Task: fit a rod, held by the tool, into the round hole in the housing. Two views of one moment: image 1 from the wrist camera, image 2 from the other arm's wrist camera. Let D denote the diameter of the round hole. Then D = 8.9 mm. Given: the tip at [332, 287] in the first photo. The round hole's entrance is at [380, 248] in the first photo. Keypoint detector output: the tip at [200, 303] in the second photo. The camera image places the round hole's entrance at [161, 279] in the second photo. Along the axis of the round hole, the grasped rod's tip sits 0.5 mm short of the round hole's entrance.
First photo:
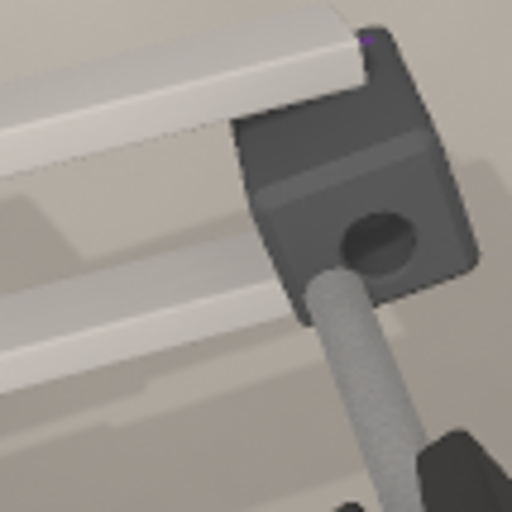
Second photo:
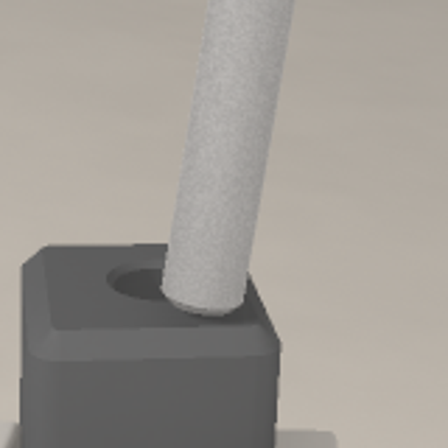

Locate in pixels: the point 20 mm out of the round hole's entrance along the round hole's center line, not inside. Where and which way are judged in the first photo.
[413, 342]
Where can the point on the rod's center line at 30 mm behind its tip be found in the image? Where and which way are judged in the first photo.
[399, 459]
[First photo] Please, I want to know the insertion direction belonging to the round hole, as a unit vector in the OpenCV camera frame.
[-0.12, -0.55, 0.83]
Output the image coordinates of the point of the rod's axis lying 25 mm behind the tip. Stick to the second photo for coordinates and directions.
[247, 25]
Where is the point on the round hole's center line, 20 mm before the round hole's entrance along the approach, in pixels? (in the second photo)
[168, 68]
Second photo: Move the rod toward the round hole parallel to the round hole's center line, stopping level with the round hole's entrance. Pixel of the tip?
[200, 309]
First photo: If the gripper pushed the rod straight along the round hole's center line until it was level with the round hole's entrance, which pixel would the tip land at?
[331, 285]
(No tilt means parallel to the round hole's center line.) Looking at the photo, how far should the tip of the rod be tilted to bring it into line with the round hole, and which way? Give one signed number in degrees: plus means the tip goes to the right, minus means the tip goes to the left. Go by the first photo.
3.3°
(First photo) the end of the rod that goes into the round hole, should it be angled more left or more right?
right
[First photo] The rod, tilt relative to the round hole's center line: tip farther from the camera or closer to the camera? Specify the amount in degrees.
Closer, 7.1 deg
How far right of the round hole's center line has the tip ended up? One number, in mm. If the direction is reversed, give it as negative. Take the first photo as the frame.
-6.9
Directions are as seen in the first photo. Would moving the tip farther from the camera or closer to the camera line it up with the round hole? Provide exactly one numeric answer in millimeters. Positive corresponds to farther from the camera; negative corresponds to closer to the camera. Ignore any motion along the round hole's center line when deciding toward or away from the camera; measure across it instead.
-3.1
